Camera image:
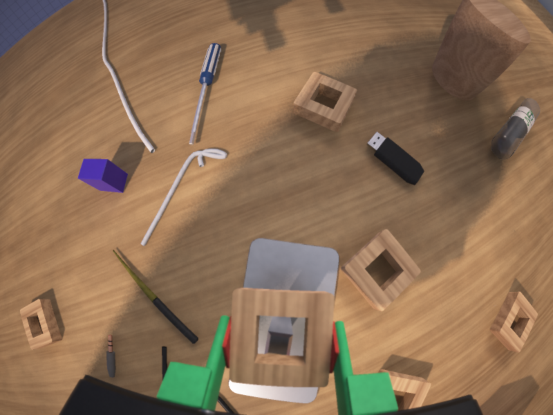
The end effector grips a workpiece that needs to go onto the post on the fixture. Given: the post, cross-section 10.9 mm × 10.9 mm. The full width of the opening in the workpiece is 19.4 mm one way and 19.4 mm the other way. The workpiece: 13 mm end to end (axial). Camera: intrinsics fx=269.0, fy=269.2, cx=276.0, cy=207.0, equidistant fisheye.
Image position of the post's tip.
x=278, y=345

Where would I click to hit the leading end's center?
x=281, y=333

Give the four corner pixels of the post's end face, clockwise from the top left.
x=270, y=335, x=289, y=337, x=286, y=355, x=267, y=352

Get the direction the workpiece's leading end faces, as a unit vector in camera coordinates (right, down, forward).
[0.03, 0.25, 0.97]

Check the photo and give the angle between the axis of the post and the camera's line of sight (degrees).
15°

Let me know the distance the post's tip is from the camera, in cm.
12.0 cm

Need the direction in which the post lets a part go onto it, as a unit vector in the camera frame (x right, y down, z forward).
[0.03, 0.25, 0.97]

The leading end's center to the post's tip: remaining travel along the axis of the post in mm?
Unclear when looking along the axis: about 0 to 9 mm. A look from the side would settle it.

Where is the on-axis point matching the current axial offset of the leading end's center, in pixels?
x=278, y=345

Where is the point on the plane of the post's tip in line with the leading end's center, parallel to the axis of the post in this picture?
x=281, y=333

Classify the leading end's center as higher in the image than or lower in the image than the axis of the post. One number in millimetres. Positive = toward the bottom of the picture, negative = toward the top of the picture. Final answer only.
-5

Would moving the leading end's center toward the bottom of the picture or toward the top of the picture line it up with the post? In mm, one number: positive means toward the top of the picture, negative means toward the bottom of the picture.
-5

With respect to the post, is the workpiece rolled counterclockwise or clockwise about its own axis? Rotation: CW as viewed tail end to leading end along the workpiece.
Counterclockwise

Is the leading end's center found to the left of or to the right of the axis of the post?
Right

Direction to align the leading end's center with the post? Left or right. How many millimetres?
Left, 1 mm

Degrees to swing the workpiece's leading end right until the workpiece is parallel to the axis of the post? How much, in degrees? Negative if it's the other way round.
0
